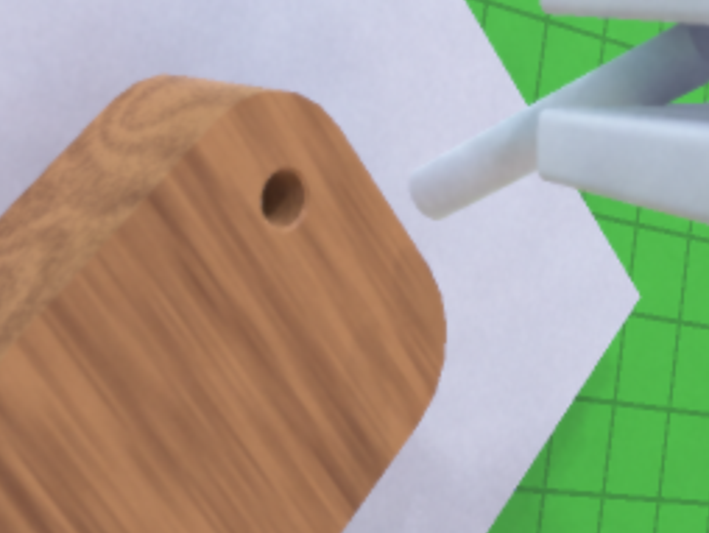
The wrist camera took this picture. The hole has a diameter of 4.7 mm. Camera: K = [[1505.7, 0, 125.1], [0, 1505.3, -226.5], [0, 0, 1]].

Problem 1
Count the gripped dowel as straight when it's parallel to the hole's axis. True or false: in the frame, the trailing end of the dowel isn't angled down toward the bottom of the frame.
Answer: True
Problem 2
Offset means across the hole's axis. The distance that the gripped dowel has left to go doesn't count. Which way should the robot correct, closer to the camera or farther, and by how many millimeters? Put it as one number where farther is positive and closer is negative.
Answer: -8.4 mm
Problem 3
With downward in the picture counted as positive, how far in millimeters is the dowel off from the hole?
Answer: -3.0 mm
